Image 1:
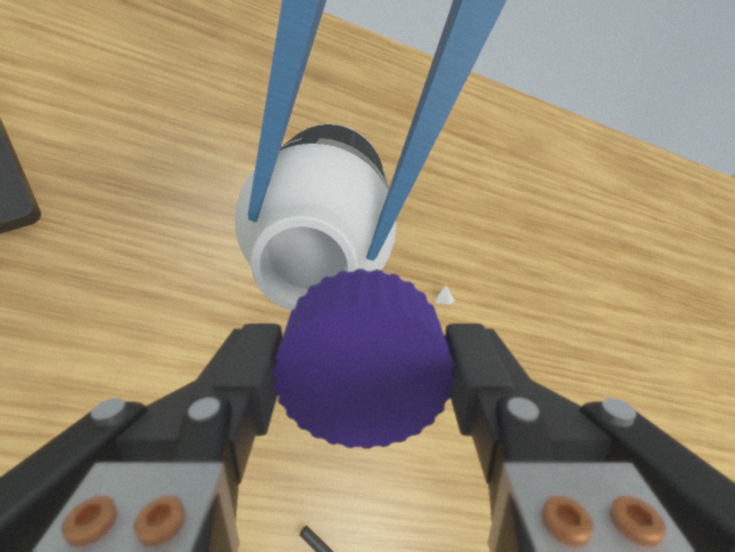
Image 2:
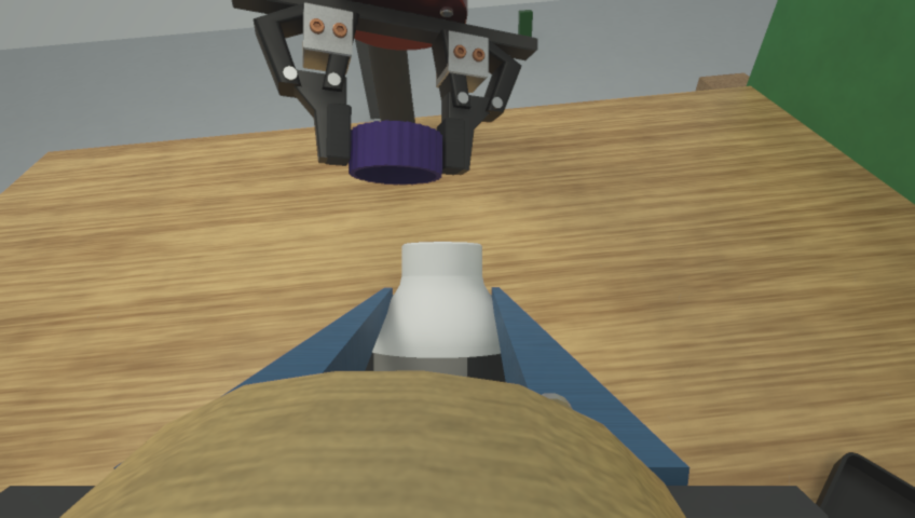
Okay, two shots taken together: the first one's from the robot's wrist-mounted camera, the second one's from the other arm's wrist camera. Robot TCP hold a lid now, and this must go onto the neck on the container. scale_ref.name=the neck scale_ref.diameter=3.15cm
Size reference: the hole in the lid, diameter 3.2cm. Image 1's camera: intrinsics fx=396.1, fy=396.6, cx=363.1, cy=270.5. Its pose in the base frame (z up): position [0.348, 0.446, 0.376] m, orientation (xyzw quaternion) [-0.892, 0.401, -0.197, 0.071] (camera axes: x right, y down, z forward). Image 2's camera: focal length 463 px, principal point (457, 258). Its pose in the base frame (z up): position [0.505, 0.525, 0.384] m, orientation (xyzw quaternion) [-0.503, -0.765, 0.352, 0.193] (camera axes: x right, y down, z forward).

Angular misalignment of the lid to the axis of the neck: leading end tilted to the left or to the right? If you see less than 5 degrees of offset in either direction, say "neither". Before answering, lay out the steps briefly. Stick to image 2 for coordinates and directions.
Leading end at (395, 175)
10 mm back along its center line: (396, 150)
If it were straight, that would be at (396, 150)
The difference has a component of 0.3 px to the right
At about 2.54 px/mm, that's 0.3 / 2.54 = 0.1 mm
Its tail end leans asin(0.1 / 10) = 1° that way, so its leading end points to the left
So: neither

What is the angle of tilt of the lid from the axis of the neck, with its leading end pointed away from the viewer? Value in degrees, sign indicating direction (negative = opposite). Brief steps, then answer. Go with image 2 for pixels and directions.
Leading end at (395, 175)
10 mm back along its center line: (396, 150)
If it were straight, that would be at (396, 150)
The difference has a component of 0.0 px toward the viewer
At about 0.7 px/mm, that's 0.0 / 0.7 = 0.0 mm
Its tail end leans asin(0.0 / 10) = 0° that way
So: 0

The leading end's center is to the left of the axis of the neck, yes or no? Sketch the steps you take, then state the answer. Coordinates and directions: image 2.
Leading end at (395, 175), neck at (442, 244)
Gap along the axis ≈ 27.4 mm
Pushed straight on, it lands at (395, 244)
Its miss has a component of 46.2 px to the left
Scale that way ≈ 2.55 px/mm
Offset = 46.2 / 2.55 = 18.1 mm
So: Yes
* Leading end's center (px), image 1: (363, 338)
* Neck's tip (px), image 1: (304, 268)
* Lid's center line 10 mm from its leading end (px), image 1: (363, 365)
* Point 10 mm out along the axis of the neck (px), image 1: (299, 283)
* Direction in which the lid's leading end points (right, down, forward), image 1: [0.00, -0.42, 0.91]
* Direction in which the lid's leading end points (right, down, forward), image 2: [-0.01, 1.00, -0.04]
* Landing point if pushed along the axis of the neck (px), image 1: (362, 285)
